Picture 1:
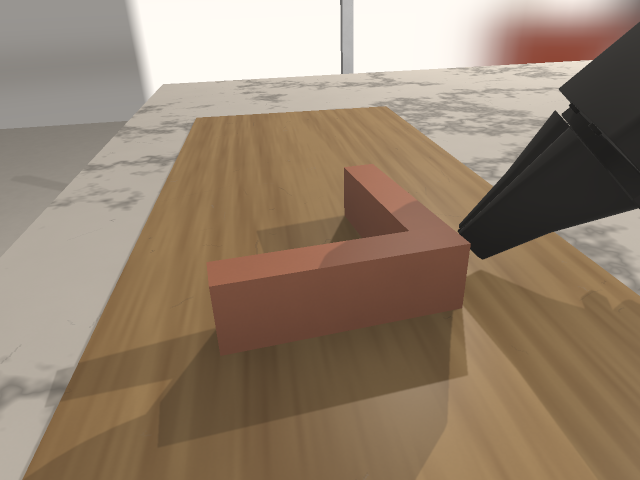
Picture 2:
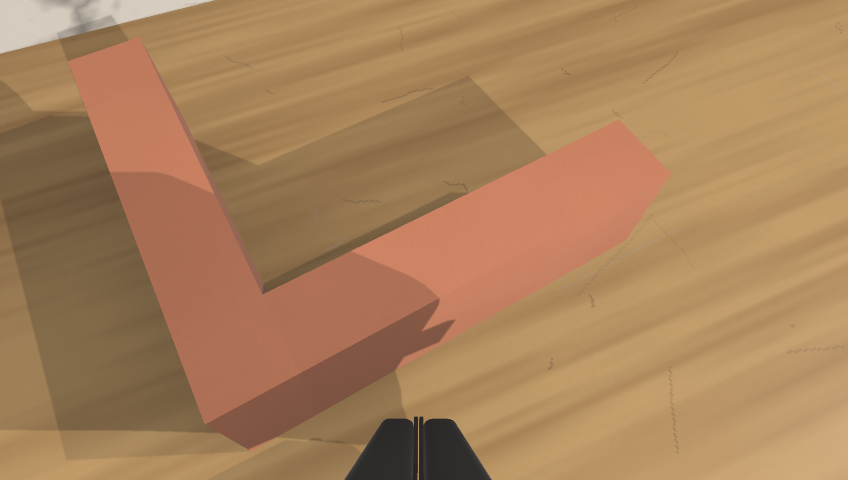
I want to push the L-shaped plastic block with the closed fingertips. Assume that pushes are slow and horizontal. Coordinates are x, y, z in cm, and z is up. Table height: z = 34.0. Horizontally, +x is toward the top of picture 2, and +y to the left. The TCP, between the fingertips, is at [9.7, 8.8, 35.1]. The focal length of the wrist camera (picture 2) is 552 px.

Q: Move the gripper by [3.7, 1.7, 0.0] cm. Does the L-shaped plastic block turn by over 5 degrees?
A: No

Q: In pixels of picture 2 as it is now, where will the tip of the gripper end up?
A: [339, 271]

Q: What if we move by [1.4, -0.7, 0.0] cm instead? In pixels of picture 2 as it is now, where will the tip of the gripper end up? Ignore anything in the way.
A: [455, 378]

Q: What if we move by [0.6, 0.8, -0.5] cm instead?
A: [380, 423]

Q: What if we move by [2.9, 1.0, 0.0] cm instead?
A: [369, 304]
